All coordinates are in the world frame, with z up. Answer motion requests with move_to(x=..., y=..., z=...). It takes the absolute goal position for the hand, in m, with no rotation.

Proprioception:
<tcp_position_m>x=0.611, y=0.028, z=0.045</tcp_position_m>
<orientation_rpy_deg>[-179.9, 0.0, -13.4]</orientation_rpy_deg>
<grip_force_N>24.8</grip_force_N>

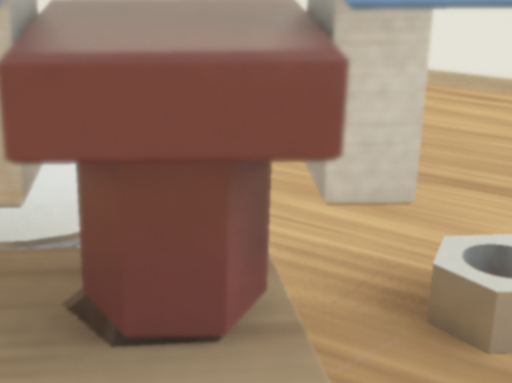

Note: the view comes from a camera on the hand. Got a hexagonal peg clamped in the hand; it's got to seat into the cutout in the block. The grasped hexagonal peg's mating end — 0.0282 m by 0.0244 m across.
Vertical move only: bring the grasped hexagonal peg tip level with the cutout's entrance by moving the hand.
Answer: move_to(x=0.611, y=0.028, z=0.043)
